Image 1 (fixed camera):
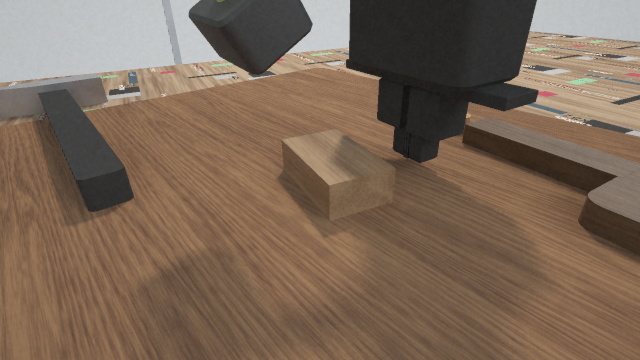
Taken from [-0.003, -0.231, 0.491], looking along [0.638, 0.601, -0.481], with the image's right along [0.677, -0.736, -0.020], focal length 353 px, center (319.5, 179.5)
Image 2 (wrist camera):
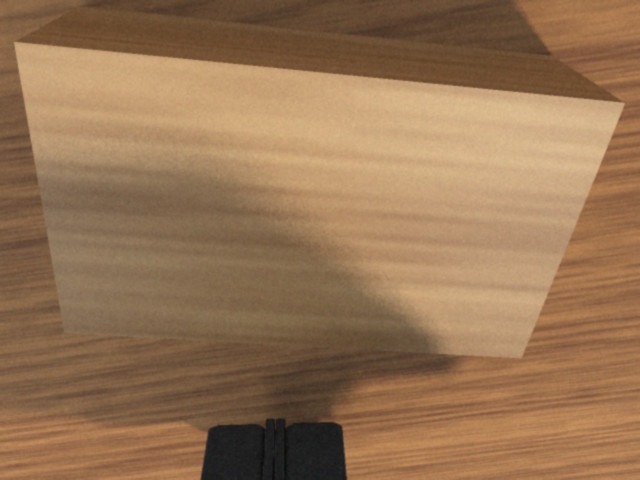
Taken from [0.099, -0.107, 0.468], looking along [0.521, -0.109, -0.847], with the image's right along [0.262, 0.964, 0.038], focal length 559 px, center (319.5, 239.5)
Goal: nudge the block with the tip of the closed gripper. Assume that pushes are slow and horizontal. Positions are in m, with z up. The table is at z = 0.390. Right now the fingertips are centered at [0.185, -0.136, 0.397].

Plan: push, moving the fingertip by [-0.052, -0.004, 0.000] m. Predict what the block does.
It slides, and turns clockwise by about 15° (seen from above).

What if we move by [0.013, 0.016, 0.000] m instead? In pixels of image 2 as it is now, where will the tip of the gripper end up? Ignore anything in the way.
[369, 468]
